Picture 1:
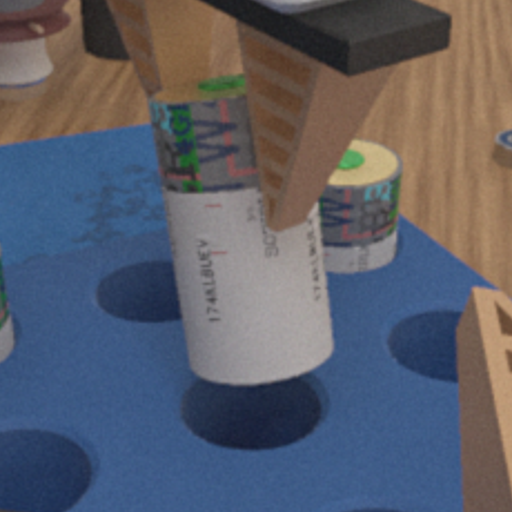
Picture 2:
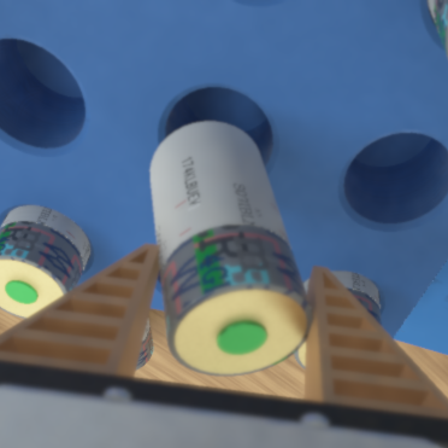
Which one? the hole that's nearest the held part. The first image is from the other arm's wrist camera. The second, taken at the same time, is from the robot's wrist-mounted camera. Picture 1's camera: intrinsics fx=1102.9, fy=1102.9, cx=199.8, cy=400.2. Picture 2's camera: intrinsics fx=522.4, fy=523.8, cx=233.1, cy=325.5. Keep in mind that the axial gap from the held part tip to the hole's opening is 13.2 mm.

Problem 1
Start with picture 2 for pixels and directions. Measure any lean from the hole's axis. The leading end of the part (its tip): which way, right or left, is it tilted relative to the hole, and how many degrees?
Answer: Left, 15°

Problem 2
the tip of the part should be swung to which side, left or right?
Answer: right

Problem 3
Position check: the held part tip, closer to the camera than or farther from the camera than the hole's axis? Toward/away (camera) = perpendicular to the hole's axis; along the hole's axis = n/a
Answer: Farther

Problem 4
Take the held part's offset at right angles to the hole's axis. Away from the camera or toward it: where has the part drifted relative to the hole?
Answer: Away from it
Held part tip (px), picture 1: (261,355)
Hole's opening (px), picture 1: (250,400)
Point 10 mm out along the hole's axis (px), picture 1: (251,365)
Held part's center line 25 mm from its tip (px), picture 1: (247,251)
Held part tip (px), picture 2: (206,172)
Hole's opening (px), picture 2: (218,144)
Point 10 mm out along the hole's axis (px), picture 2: (214,162)
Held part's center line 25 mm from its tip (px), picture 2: (218,229)
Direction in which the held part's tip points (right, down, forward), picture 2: [-0.16, -0.77, 0.61]
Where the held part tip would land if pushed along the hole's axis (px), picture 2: (212,148)
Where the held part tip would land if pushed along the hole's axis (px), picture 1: (260,401)

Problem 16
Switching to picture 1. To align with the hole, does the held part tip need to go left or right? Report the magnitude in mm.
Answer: 2 mm left

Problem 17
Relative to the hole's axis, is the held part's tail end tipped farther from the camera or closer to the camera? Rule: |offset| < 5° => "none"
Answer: Farther

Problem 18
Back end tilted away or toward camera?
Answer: away
